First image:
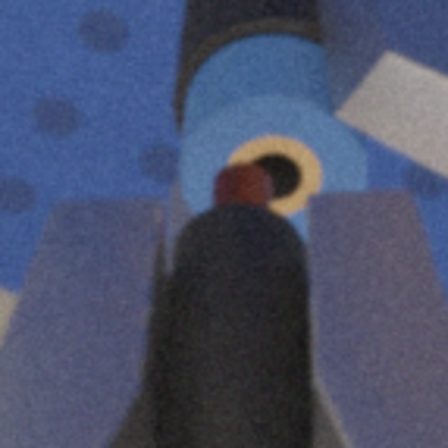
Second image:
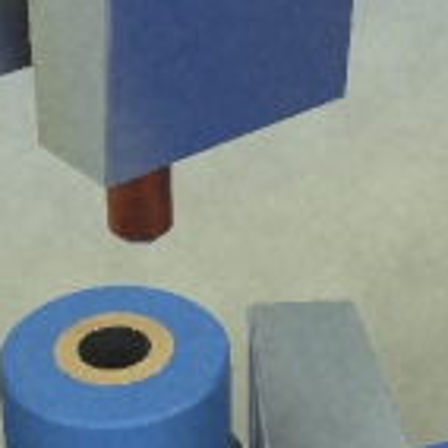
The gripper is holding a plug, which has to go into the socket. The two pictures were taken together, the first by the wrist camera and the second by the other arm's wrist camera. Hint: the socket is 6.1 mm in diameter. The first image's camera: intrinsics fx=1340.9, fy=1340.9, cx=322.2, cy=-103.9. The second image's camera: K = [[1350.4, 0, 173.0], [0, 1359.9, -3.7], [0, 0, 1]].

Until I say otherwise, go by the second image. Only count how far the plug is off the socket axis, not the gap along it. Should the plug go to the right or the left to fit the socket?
It should go to the left.

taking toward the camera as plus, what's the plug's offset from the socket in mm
-5.2 mm
